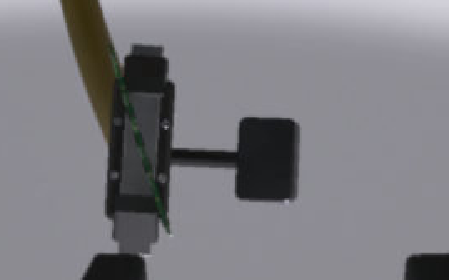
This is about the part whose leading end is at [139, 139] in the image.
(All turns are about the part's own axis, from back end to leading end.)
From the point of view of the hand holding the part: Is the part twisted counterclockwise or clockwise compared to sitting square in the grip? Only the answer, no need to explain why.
clockwise
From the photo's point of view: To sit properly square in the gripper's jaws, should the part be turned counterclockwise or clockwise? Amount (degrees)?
clockwise, 21°
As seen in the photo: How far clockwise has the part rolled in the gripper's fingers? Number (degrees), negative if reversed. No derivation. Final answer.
-21
